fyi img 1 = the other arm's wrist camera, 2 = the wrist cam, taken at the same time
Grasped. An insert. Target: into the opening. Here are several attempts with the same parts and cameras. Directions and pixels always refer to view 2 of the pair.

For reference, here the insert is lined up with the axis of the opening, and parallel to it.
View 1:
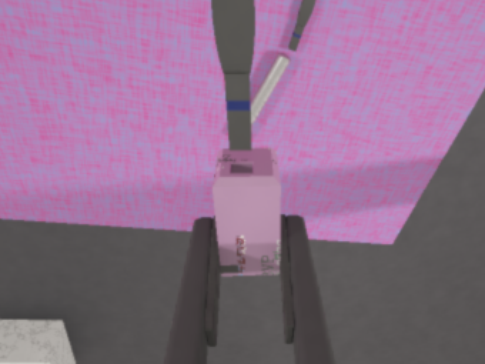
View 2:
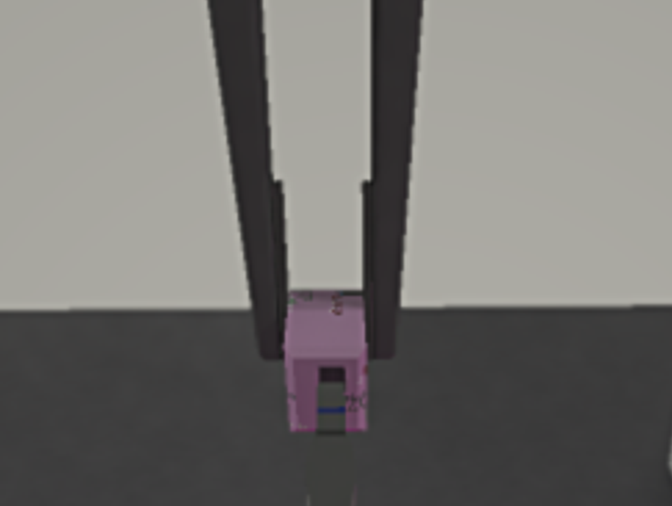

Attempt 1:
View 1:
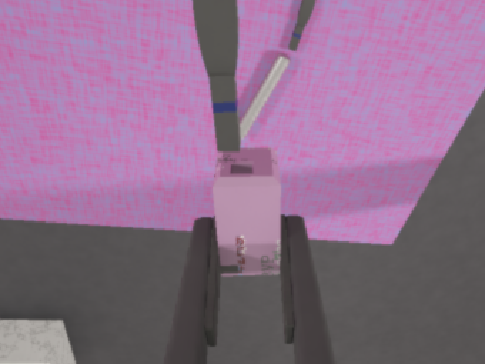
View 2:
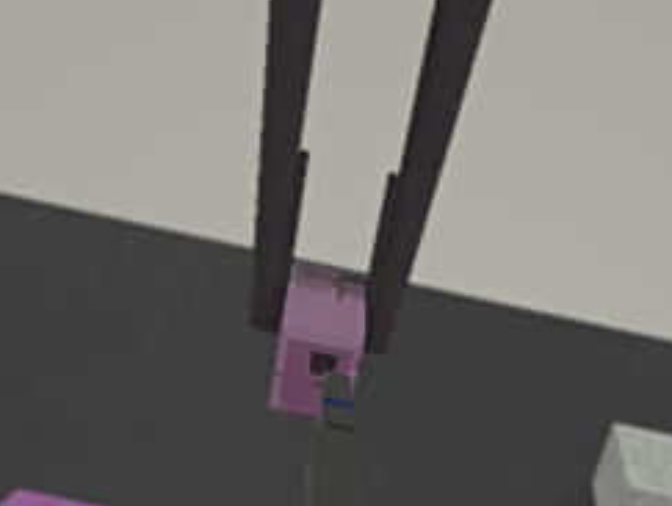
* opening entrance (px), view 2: [323, 366]

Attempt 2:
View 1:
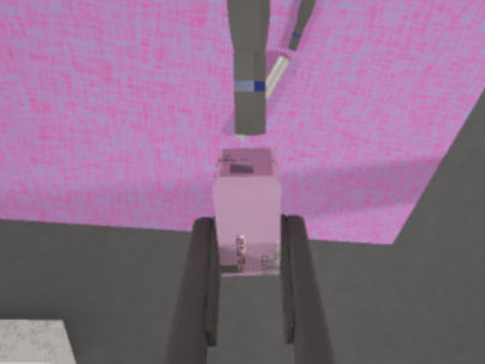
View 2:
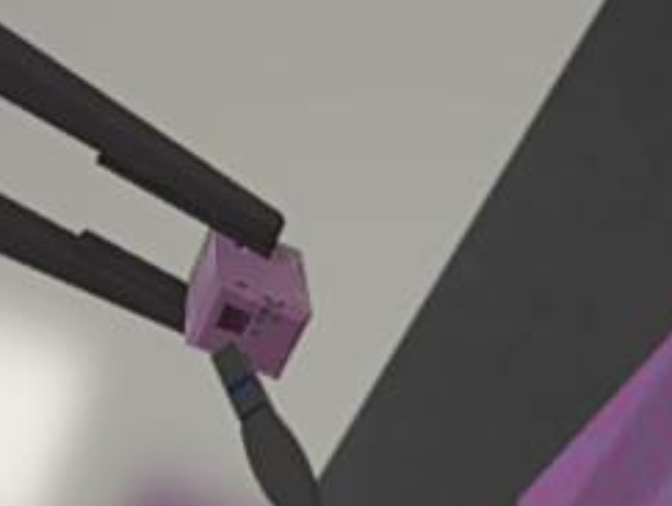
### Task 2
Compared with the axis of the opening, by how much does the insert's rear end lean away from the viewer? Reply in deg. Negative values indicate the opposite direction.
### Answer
8
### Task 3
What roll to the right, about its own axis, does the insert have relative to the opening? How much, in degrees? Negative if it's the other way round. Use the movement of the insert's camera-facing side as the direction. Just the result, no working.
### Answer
31
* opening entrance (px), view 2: [234, 321]

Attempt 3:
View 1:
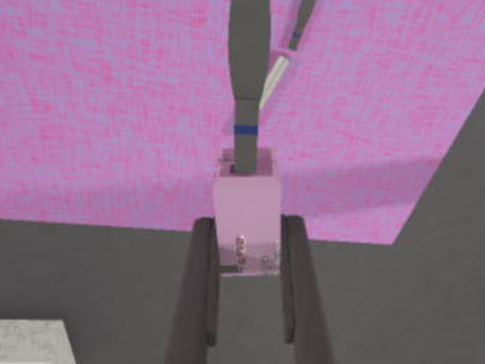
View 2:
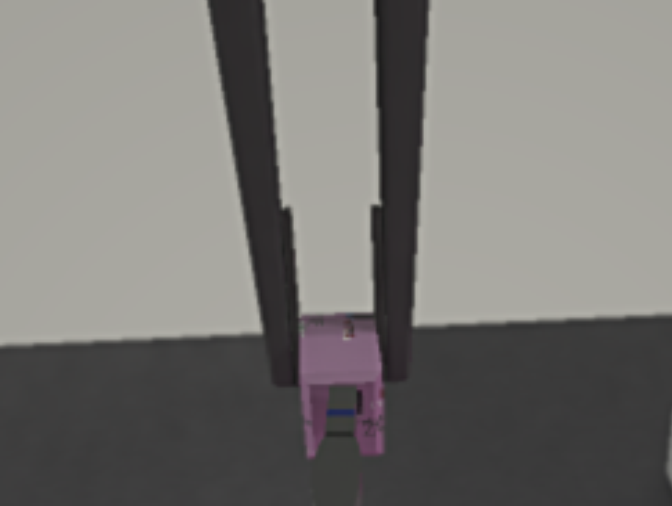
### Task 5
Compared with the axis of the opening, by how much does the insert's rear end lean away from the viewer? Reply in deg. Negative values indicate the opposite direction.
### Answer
1
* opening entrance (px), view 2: [348, 404]

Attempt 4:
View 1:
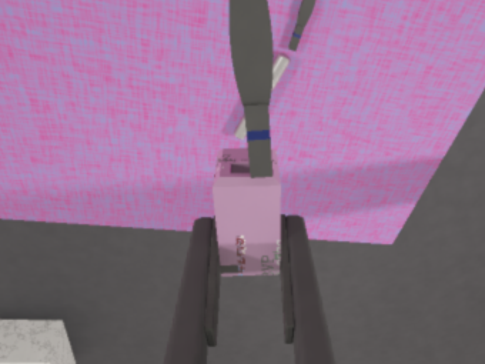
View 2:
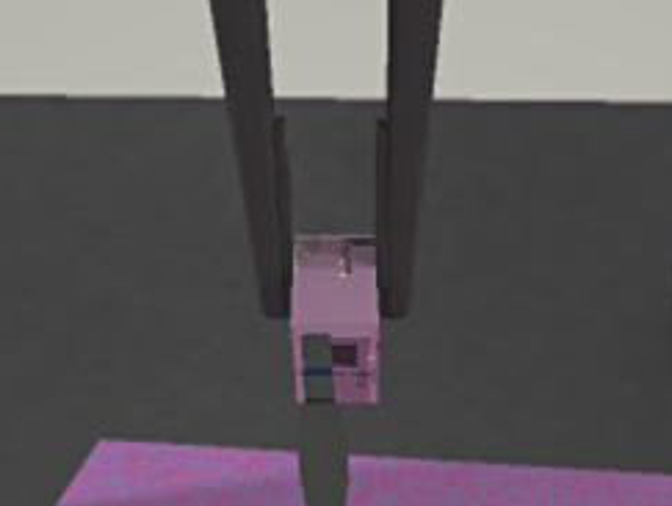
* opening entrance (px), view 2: [341, 357]
